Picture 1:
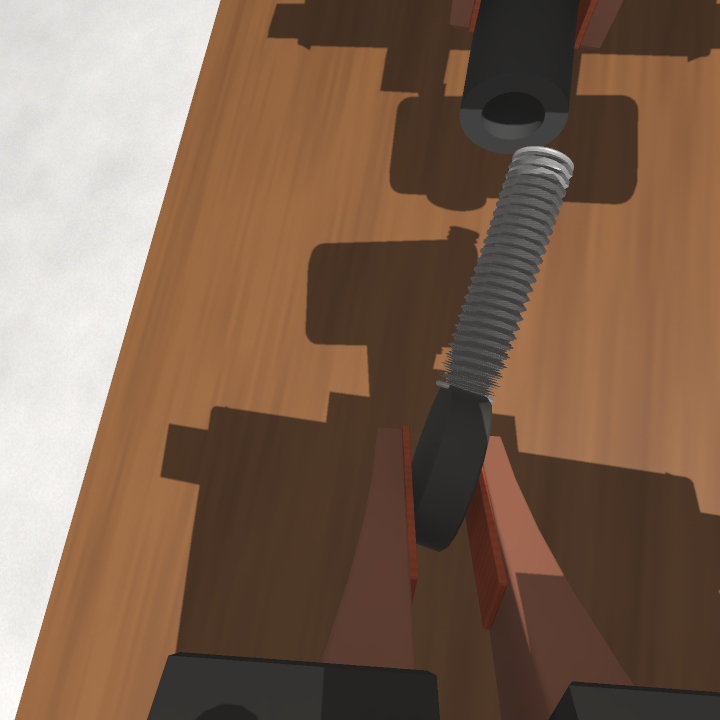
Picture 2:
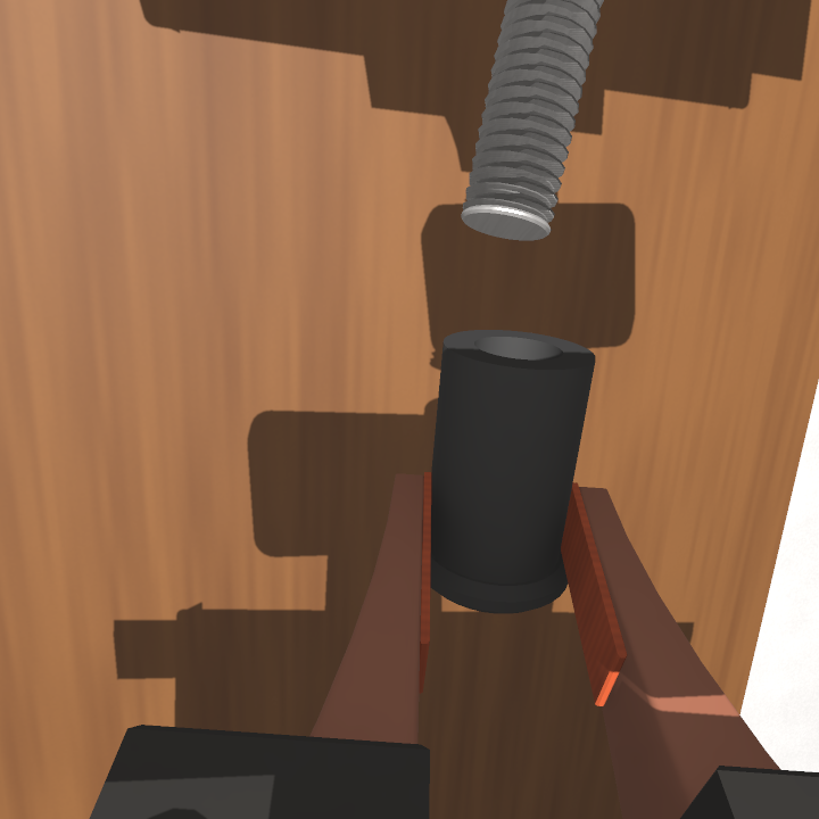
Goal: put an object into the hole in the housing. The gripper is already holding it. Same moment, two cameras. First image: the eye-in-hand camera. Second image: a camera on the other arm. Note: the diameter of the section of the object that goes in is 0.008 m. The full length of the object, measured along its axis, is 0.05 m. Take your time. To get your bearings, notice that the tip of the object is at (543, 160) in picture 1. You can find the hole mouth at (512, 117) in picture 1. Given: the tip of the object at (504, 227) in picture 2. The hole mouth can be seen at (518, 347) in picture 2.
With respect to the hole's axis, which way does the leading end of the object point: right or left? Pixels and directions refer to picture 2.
left
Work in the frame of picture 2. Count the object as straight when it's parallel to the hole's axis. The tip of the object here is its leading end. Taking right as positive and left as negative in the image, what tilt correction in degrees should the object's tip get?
5.2°
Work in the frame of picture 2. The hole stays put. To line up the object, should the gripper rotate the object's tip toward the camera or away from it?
Rotate the tip 18.3° away from the camera.
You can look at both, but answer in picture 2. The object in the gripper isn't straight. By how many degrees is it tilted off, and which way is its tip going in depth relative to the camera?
18.3°, tip toward the camera
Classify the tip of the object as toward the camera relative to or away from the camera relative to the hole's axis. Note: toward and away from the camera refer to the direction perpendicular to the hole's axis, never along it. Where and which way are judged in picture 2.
toward
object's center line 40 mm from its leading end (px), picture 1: (442, 458)
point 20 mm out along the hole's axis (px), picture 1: (496, 235)
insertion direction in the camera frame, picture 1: [0.19, -0.93, 0.31]
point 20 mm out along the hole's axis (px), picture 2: (548, 130)
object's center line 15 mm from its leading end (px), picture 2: (543, 50)
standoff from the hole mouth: 11.8 mm
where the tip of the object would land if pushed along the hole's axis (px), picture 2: (488, 360)
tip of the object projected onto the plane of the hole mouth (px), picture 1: (551, 89)
